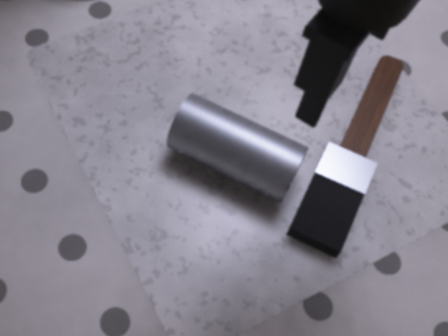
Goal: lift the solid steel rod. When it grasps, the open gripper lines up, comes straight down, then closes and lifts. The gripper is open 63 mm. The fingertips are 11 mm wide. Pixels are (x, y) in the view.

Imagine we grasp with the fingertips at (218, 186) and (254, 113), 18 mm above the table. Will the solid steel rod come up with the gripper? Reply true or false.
true
